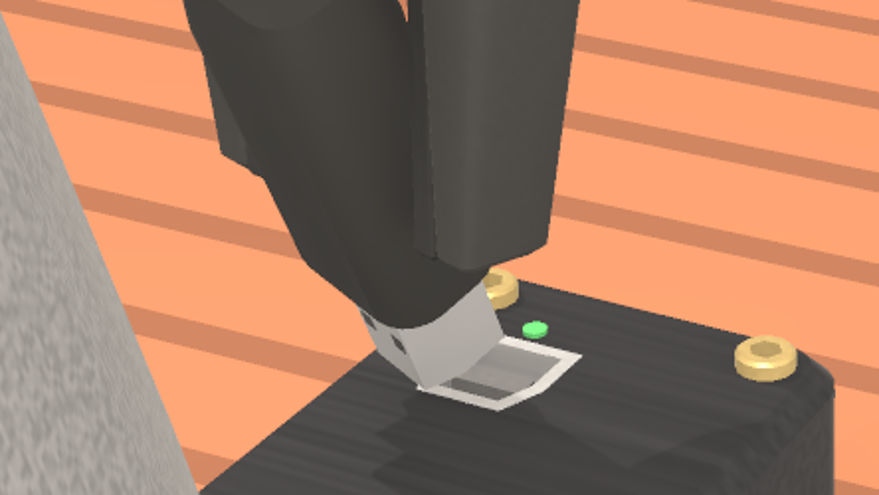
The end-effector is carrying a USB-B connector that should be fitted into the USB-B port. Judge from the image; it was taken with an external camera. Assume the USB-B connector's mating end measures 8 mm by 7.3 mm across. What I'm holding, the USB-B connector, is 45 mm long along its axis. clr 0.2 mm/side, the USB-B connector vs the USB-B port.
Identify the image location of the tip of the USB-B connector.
[437, 342]
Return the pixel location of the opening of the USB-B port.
[491, 370]
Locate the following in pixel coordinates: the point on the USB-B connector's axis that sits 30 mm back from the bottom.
[331, 100]
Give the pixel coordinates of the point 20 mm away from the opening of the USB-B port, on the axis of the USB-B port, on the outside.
[476, 145]
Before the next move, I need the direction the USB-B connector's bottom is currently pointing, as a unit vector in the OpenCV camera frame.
[0.09, 0.58, 0.81]
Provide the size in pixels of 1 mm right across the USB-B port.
12.7
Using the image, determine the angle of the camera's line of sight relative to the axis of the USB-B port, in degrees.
59.1 degrees
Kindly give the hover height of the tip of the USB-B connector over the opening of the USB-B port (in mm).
4.1 mm
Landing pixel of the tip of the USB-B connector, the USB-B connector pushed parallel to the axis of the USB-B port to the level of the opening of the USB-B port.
[440, 387]
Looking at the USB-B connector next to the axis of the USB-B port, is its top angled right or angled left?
Left
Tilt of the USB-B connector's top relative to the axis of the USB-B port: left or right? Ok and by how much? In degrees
Left, 10.9 degrees
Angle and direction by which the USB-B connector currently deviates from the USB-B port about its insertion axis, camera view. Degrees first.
19.2° clockwise
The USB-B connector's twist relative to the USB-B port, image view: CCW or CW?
CW
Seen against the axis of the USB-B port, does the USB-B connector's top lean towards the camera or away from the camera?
Towards
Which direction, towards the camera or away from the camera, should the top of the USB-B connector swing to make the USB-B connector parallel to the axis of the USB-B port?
Away
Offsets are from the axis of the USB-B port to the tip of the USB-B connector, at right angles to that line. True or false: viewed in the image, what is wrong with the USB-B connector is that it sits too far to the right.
False
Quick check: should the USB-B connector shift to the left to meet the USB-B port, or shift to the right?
It should shift to the right.
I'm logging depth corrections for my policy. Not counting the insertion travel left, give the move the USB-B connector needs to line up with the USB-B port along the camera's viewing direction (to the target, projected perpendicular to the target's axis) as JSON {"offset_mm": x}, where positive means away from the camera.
{"offset_mm": 2.0}
